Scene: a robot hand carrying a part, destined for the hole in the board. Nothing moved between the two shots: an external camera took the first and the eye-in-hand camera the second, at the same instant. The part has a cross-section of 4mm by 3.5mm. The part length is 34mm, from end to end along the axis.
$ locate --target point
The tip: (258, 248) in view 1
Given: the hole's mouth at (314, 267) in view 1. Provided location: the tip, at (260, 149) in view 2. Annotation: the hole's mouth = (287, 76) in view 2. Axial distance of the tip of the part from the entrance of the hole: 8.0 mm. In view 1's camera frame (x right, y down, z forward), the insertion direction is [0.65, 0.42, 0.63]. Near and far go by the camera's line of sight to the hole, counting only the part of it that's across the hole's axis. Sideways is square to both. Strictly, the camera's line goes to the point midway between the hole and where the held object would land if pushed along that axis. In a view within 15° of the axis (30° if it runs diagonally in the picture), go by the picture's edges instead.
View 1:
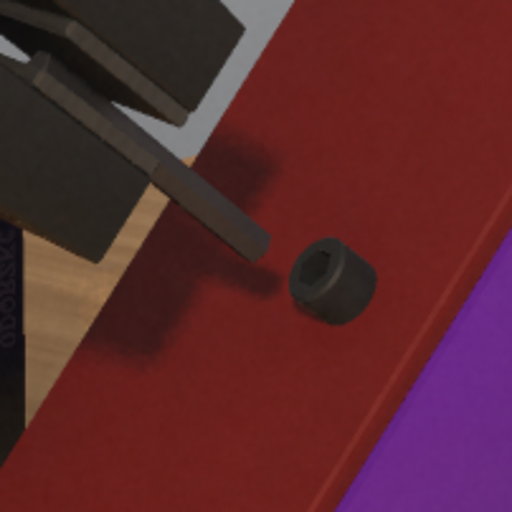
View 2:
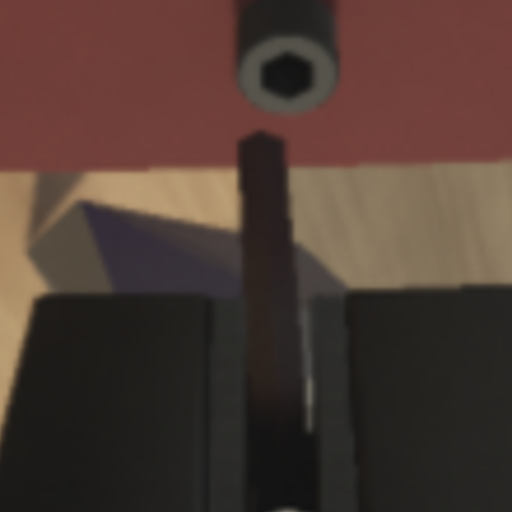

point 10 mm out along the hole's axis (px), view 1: (254, 221)
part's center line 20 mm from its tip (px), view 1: (132, 144)
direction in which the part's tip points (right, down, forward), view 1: [0.64, 0.45, 0.62]
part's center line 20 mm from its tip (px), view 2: (274, 349)
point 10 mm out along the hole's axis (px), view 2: (291, 159)
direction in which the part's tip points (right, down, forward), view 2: [-0.06, -0.51, 0.86]
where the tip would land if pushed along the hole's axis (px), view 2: (260, 83)
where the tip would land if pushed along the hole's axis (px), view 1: (307, 285)

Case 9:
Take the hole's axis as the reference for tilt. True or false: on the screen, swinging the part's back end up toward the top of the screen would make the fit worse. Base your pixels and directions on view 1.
True

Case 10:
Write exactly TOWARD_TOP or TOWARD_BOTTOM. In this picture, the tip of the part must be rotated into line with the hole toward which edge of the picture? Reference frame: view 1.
TOWARD_TOP
